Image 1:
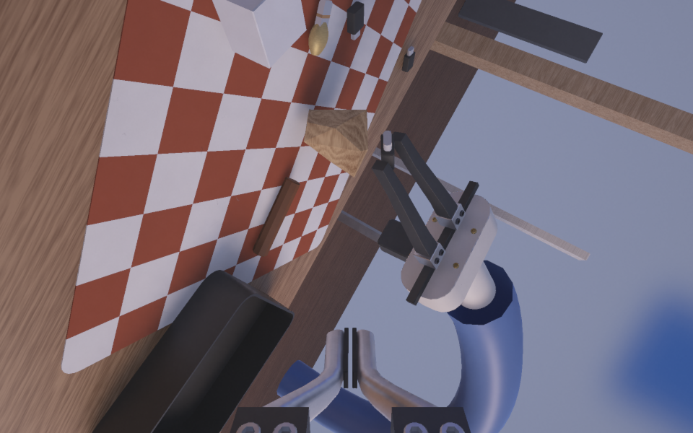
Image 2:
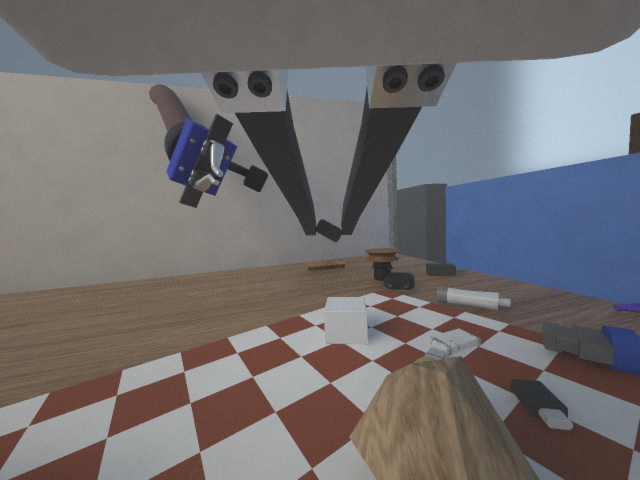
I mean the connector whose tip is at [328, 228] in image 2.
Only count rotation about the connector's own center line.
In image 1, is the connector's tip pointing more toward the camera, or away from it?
Toward
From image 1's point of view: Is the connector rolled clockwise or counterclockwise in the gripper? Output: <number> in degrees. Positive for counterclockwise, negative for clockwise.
30
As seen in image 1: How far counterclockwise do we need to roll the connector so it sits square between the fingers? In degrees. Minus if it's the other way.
-30
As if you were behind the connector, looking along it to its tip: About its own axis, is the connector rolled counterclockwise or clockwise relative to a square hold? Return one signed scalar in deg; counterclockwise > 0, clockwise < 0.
-30
